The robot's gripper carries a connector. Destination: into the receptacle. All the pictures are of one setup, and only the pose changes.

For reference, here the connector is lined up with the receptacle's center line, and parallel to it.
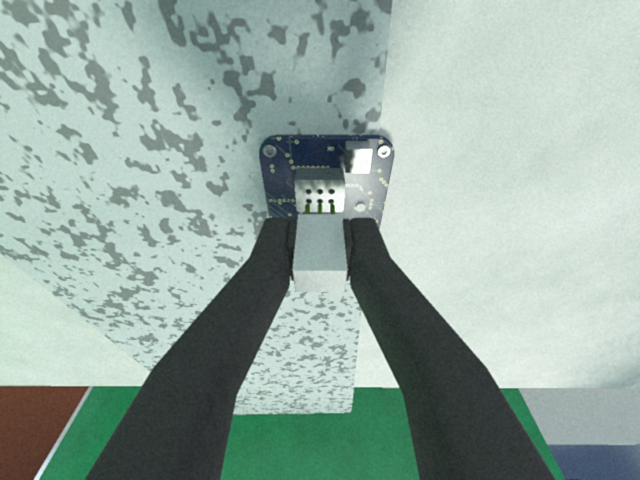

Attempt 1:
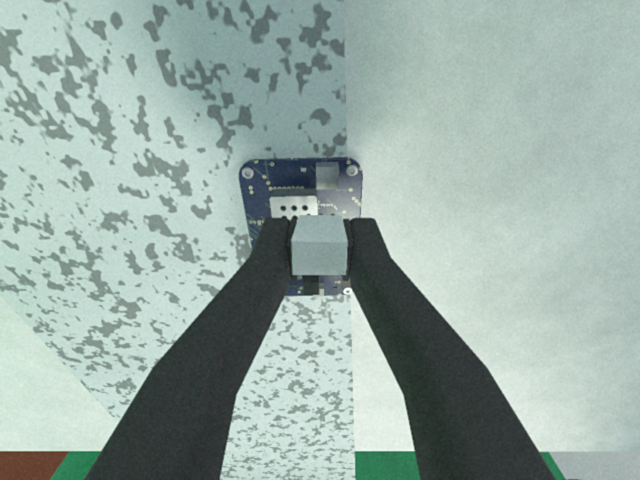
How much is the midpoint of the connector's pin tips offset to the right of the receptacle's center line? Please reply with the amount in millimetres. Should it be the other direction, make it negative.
+12
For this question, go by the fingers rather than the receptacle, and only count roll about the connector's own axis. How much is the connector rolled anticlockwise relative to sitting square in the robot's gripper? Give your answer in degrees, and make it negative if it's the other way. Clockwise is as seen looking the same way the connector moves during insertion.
-0.1
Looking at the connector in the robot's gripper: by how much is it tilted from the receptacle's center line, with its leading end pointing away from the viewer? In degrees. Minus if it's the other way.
+9.0
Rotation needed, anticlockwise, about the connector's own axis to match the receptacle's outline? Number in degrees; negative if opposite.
+1.5
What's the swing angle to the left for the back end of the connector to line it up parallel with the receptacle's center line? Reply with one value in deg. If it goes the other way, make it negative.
-1.6
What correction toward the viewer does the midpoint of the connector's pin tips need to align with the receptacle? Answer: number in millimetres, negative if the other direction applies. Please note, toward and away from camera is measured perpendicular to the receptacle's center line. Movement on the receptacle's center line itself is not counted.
-3
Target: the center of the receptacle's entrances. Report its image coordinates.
(294, 213)
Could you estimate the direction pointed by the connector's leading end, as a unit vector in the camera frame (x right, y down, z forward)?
[0.01, -0.36, 0.93]

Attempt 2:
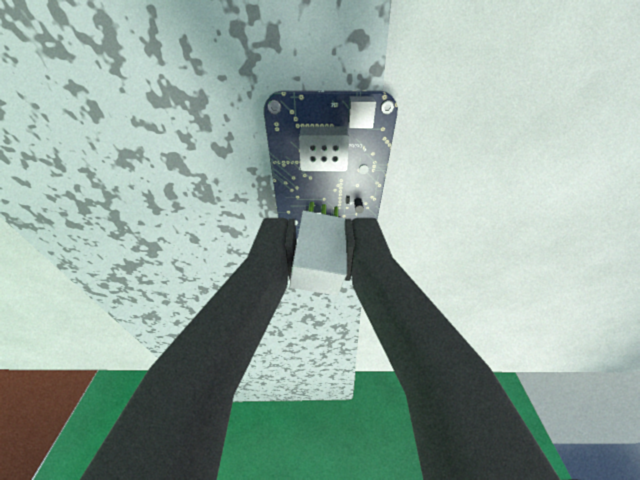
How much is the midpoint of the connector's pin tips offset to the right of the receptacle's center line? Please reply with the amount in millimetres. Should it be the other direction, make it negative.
-1
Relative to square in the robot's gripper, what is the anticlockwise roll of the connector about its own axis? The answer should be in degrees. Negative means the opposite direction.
-10.7
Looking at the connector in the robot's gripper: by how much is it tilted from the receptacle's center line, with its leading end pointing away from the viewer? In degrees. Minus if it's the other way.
+0.1
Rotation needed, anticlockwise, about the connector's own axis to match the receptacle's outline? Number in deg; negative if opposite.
+10.7
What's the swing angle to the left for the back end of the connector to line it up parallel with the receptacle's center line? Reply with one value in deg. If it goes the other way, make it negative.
-3.5
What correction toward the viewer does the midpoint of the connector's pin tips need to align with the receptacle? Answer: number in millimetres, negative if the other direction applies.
+13
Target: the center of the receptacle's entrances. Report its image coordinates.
(324, 153)
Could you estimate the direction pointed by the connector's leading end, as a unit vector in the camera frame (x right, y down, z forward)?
[0.06, -0.68, 0.73]

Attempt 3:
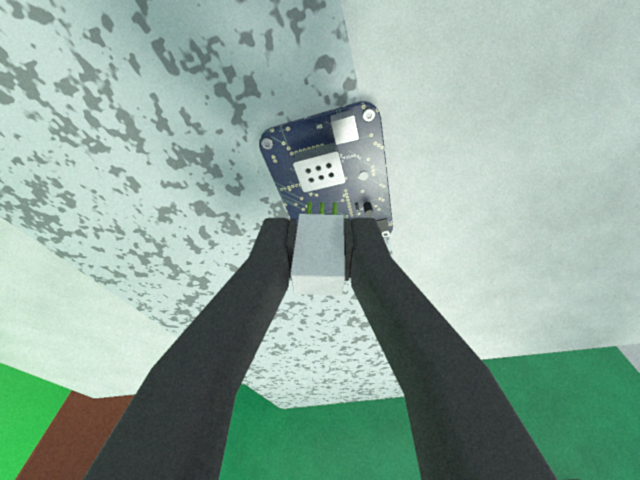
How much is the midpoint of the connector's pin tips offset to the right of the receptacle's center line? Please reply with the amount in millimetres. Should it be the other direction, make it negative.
+1
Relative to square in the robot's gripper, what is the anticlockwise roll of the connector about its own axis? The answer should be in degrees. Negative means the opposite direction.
+0.1
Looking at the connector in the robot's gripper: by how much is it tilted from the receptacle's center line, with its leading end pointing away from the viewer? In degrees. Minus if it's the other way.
-5.2
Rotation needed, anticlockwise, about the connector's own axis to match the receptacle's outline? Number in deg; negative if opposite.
+15.4
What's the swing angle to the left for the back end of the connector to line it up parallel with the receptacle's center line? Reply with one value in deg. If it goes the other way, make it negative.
-2.5
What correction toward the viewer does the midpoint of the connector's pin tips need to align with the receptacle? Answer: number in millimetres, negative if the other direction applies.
+2
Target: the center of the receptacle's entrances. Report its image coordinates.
(319, 173)
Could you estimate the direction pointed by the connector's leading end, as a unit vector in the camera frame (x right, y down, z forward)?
[0.04, -0.74, 0.67]

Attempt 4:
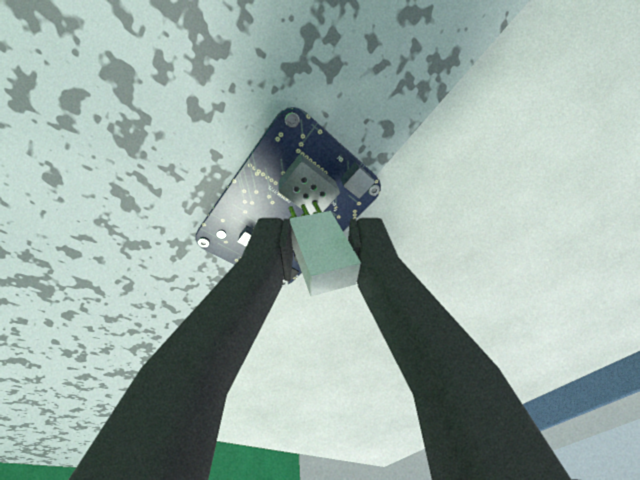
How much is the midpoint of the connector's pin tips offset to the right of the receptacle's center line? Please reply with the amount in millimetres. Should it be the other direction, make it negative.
-4
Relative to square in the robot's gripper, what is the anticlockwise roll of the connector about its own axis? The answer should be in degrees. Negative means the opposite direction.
-1.7
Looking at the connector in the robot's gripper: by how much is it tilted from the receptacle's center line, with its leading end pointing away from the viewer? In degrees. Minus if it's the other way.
-10.8
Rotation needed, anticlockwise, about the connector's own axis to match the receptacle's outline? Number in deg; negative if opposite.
-41.0
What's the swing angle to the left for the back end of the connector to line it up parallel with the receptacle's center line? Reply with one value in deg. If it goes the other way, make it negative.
+10.7
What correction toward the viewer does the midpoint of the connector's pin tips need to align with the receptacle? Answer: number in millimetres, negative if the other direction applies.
+4
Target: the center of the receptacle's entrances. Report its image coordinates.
(309, 191)
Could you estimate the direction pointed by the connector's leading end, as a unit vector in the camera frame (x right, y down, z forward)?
[-0.32, -0.67, 0.67]

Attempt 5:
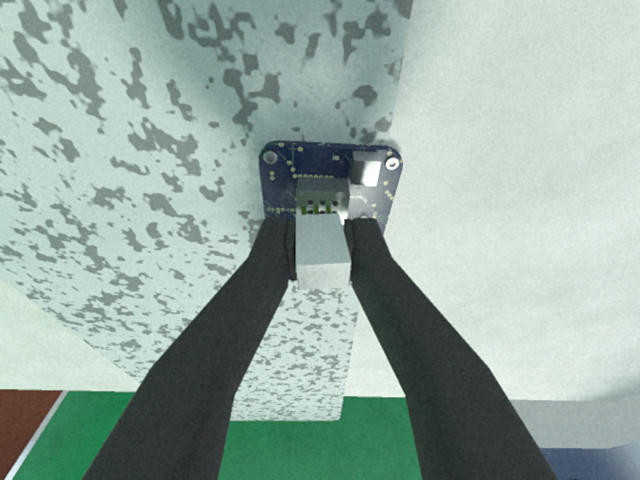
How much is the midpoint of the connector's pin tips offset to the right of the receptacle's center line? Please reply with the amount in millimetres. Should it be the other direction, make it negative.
-3
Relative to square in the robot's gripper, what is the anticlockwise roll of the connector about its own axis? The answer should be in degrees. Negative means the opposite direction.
+0.2
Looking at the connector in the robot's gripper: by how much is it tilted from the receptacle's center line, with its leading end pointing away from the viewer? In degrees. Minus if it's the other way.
+5.3
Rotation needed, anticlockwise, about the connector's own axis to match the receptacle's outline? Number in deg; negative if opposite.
-2.8
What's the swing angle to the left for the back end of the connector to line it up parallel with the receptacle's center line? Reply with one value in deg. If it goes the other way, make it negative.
+4.2
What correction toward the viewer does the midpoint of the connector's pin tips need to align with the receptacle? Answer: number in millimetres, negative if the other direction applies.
+2
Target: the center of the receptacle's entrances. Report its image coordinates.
(322, 208)
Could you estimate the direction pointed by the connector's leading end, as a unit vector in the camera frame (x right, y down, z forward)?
[-0.07, -0.61, 0.79]

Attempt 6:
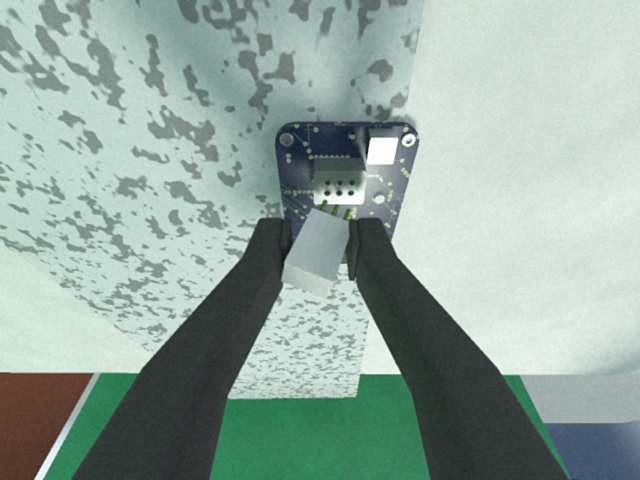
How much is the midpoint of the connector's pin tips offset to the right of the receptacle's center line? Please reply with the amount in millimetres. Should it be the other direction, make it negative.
-2
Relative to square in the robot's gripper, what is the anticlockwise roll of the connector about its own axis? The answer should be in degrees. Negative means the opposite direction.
-13.3
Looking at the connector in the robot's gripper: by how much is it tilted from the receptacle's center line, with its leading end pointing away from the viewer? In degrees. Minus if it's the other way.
+2.5
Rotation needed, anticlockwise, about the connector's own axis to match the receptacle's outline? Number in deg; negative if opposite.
+13.2
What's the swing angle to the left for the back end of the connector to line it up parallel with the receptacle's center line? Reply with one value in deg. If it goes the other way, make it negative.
-16.6
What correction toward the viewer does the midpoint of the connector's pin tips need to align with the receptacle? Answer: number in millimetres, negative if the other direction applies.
+5
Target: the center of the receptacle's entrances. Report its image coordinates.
(339, 188)
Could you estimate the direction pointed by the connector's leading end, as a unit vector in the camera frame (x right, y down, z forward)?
[0.29, -0.68, 0.67]

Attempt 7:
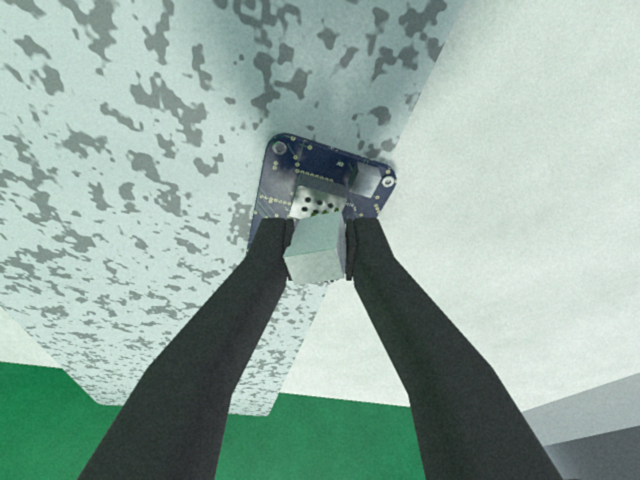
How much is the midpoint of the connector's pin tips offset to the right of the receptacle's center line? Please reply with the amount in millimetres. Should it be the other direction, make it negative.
+4
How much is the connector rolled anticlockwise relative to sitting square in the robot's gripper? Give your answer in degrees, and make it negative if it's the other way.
+15.0
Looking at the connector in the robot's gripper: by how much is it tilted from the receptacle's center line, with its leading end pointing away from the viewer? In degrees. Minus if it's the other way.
+13.6
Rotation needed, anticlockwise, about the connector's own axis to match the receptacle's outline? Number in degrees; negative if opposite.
-33.8
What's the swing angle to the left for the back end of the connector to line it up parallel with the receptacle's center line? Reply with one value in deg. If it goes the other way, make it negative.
-6.9
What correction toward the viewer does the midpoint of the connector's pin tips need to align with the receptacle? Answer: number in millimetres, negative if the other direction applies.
+1
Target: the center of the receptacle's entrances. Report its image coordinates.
(317, 207)
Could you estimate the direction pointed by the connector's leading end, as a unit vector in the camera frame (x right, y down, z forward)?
[0.12, -0.48, 0.87]
